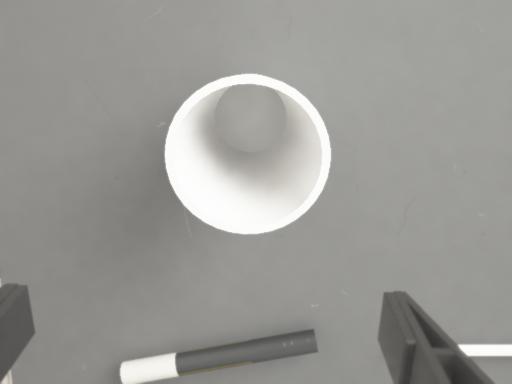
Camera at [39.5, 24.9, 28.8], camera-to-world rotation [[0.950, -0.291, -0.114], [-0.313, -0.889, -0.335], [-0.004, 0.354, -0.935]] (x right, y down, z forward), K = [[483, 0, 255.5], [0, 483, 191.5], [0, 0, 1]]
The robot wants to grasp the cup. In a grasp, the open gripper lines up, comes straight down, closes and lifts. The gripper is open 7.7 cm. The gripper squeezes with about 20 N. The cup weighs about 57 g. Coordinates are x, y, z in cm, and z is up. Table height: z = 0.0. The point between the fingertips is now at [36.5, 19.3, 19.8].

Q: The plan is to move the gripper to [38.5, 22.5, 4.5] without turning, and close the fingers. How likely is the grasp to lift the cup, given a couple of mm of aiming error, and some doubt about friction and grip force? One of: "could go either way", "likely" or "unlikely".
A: unlikely
